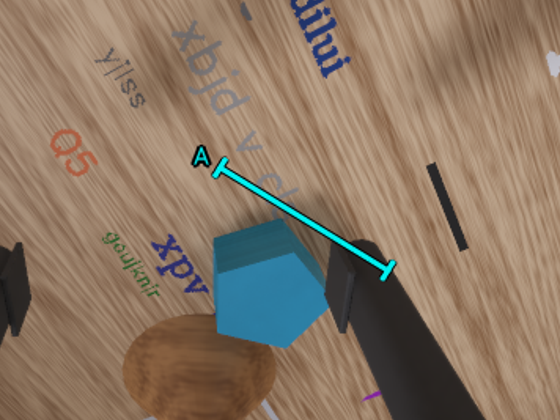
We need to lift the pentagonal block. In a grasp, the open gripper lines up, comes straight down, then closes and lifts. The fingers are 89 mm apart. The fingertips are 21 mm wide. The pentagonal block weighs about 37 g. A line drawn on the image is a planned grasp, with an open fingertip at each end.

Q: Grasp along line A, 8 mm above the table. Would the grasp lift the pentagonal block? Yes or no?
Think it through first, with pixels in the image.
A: Open fingertips: (220, 167) and (387, 270)
Way in: clear.
The fingers overlap it by 17 mm from their tips.
They meet a corner or a slope.
That's too steep for friction to hold.
Answer: No
